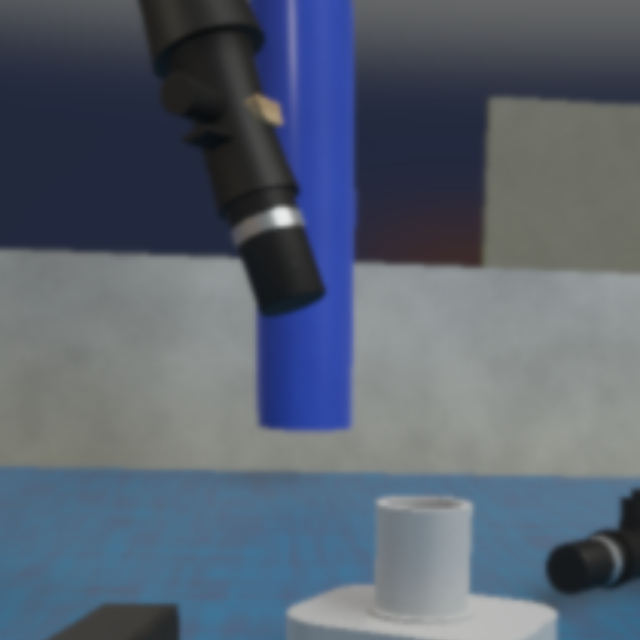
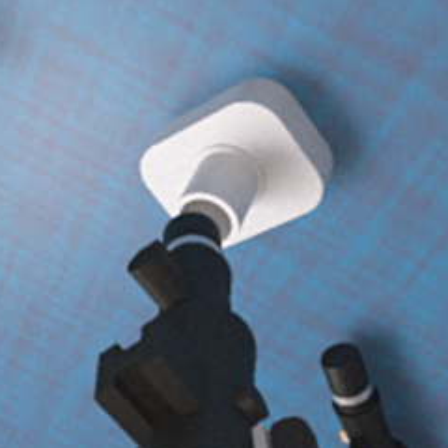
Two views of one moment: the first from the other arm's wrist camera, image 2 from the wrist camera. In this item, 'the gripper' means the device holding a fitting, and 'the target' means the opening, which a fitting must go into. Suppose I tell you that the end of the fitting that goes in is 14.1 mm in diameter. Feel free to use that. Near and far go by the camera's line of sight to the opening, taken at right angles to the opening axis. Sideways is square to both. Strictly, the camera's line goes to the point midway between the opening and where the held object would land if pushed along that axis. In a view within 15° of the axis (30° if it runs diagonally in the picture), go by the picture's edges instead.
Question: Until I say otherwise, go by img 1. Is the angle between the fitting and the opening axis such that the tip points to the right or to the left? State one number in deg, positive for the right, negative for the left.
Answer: 20

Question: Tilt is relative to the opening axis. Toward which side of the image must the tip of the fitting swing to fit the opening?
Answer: Left

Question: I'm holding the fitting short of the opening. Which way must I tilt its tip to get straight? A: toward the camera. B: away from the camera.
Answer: B

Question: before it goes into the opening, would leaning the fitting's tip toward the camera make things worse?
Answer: yes

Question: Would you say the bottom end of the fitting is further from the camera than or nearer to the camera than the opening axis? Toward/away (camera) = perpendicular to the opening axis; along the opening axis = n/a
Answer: Nearer

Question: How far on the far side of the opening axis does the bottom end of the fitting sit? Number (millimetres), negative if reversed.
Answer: -4
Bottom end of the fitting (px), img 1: [293, 304]
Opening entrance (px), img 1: [424, 503]
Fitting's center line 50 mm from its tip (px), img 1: [212, 62]
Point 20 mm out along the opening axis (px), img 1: [427, 406]
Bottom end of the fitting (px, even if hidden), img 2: [191, 237]
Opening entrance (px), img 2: [205, 222]
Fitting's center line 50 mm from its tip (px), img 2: [196, 348]
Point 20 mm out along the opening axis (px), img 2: [183, 264]
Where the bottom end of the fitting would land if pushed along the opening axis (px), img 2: [237, 150]
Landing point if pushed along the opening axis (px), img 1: [291, 502]
